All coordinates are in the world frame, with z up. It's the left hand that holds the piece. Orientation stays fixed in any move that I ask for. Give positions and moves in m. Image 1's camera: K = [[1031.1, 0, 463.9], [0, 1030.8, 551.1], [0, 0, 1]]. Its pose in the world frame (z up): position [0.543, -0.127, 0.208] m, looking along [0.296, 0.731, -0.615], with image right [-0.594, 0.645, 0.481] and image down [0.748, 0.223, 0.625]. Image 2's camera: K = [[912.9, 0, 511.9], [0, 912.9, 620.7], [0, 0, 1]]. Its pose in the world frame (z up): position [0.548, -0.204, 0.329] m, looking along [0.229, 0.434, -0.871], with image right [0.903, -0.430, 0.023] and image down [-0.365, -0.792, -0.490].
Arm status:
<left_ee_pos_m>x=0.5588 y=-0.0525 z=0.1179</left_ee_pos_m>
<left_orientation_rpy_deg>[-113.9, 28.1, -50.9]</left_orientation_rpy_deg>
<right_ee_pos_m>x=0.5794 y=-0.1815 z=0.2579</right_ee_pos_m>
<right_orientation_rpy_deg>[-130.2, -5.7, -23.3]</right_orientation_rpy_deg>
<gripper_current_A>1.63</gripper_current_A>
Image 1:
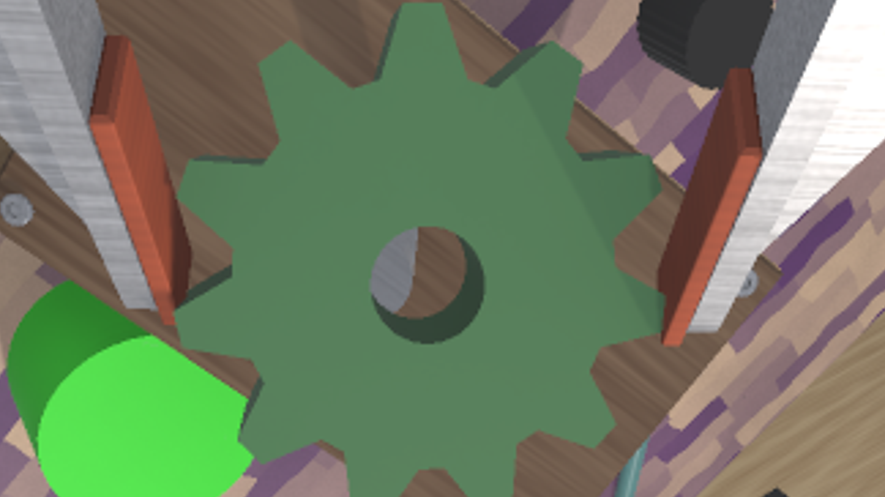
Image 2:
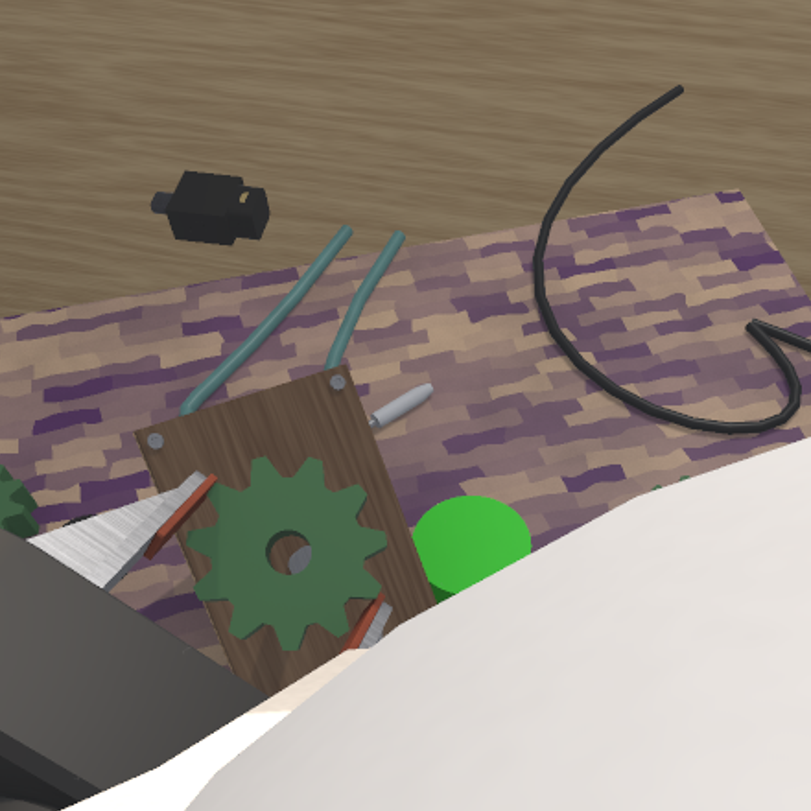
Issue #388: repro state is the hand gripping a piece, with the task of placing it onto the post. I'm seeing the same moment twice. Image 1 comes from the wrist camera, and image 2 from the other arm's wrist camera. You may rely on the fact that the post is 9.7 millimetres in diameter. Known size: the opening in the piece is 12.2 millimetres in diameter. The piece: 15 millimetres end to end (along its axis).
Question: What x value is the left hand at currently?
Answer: 0.5588

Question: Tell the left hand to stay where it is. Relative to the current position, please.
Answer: x=0.0000 y=0.0000 z=0.0000

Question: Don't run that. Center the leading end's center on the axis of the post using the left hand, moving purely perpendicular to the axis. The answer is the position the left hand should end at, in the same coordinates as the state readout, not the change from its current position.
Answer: x=0.5634 y=-0.0551 z=0.1161
